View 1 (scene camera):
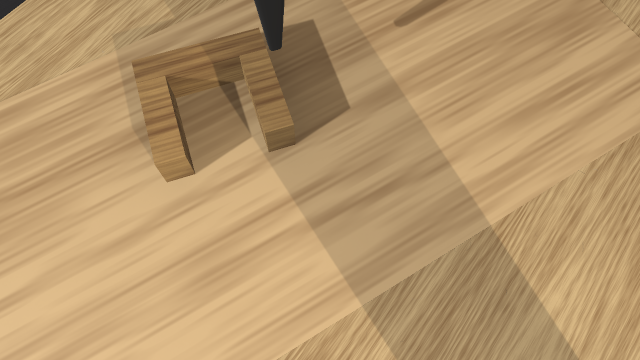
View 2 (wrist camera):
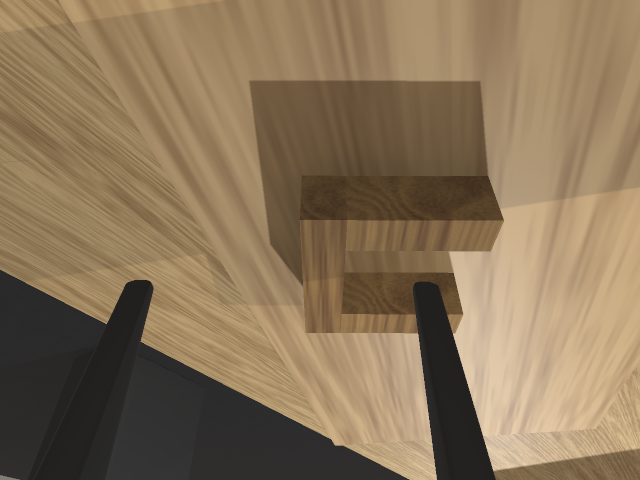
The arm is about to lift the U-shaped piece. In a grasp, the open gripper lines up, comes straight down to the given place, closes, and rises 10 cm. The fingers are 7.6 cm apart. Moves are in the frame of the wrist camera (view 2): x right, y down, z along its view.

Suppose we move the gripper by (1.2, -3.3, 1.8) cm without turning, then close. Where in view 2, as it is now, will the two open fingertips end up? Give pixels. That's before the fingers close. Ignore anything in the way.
(209, 181) and (439, 182)

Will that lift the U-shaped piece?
No

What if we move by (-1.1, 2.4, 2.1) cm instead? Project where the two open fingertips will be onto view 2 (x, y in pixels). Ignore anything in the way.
(143, 349) and (369, 351)

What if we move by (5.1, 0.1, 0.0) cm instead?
(328, 290) and (589, 291)
